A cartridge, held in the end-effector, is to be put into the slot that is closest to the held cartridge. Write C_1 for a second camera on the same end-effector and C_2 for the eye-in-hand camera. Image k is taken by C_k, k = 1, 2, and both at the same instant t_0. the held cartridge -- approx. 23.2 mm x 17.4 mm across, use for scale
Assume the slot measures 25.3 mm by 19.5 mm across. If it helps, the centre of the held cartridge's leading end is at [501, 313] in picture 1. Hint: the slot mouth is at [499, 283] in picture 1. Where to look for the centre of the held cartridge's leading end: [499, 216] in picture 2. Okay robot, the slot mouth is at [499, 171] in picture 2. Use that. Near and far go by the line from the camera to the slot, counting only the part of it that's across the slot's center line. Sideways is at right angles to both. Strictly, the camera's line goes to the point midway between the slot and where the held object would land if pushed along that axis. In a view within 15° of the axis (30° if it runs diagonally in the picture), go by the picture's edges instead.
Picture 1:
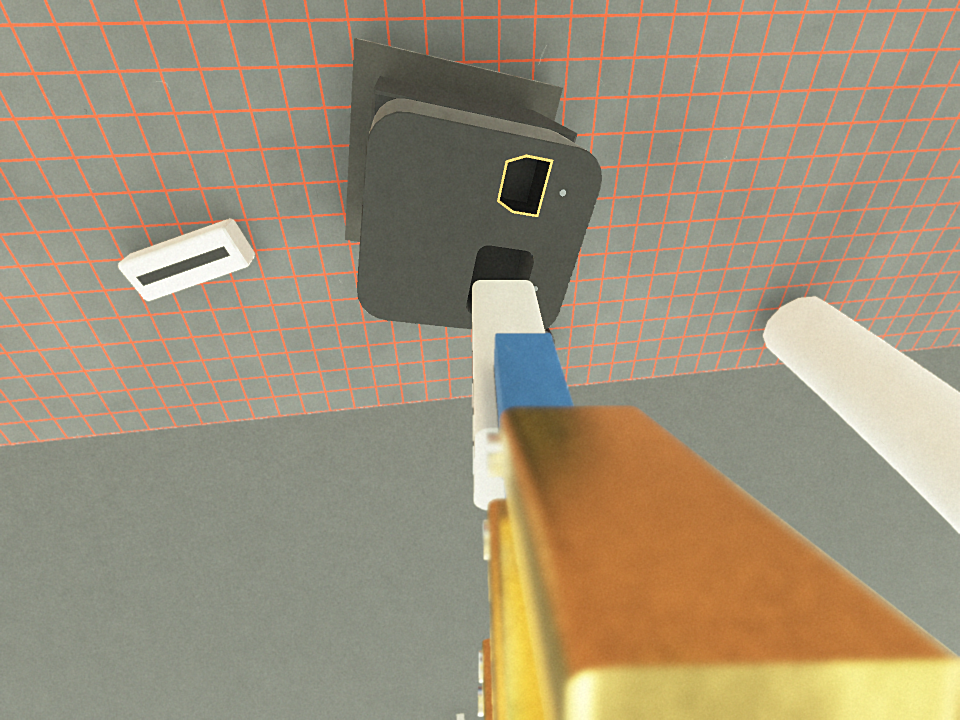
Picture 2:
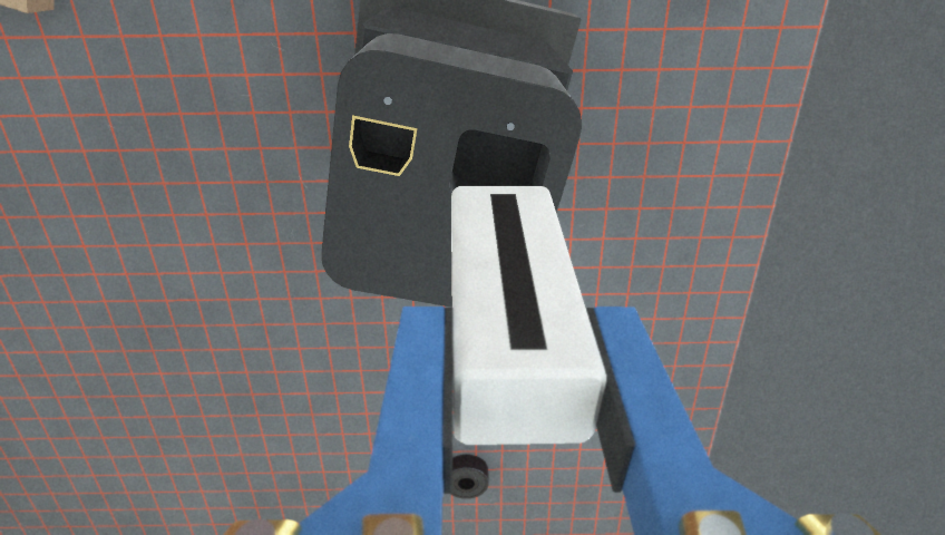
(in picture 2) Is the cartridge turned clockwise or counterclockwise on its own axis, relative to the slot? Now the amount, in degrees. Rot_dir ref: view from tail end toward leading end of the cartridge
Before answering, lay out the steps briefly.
Across its leading end, its midline runs from [455, 216] to [542, 216]
Matched to the slot, that would run from [456, 209] to [541, 223]
So it's rolled about 11° counterclockwise
Answer: counterclockwise, 11 deg
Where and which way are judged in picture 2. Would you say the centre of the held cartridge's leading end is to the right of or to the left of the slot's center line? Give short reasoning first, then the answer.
Leading end at [499, 216], slot at [499, 171]
Gap along the axis ≈ 22.5 mm
Pushed straight in, it lands at [495, 183]
Its miss has a component of 5.8 px left
Scale that way ≈ 3.65 px/mm
Offset = 5.8 / 3.65 = 1.6 mm
Answer: left
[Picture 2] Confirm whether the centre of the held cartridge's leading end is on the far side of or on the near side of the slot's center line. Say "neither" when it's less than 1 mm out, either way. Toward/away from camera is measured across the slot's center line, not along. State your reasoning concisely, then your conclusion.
Picture 2: leading end at [499, 216], slot at [499, 171]
Picture 1: leading end at [501, 313], slot at [499, 283]
Let g be the gap along the axis, d the offset away from picture 2's camera, and s the offset to the right in picture 2
s ≈ -1.6 mm
In picture 2 it looks 10.6 mm out along the axis: 0.33 g + 0.94 d + 0.01 s = 10.6
In picture 1 it looks 8.3 mm out along the axis: 0.46 g - 0.19 d + 0.87 s = 8.3
Solving: g = 22.5 mm, d = 3.4 mm
Answer: far side
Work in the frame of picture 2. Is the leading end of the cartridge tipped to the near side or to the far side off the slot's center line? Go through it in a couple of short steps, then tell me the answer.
If it were straight, the cartridge would be seen about 24° from end-on
It's seen about 31° from end-on
Its tail end leans 31 - 24 = 7° to the far side, so its leading end points to the near side
Answer: near side
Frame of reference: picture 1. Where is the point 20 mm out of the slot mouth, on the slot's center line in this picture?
[511, 312]
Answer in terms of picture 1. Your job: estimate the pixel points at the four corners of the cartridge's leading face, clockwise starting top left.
[475, 281], [530, 281], [524, 343], [475, 343]
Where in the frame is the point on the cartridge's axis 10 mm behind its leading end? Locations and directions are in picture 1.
[503, 332]
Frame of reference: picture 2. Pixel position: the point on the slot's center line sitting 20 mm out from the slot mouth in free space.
[503, 198]
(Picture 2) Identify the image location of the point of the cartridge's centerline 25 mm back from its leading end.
[508, 278]
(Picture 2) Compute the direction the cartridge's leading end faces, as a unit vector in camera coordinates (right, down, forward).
[-0.04, -0.58, 0.81]
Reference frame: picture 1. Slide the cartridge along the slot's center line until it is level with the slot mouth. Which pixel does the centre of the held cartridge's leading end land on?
[489, 281]
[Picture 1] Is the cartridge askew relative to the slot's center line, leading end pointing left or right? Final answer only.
right
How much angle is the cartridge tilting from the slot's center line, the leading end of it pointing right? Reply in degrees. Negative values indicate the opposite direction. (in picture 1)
7
